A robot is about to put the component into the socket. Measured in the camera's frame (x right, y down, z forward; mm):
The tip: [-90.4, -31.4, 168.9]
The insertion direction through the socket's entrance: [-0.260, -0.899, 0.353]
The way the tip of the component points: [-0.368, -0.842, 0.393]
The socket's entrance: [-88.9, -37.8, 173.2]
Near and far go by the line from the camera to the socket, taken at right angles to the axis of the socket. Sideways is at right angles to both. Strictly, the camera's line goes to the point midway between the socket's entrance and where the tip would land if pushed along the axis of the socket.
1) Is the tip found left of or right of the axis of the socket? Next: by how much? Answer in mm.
Left, 3.7 mm

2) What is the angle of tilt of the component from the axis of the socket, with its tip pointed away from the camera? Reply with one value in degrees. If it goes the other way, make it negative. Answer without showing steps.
6

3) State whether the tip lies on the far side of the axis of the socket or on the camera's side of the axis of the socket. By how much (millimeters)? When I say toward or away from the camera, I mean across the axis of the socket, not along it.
Camera's side, 0.2 mm
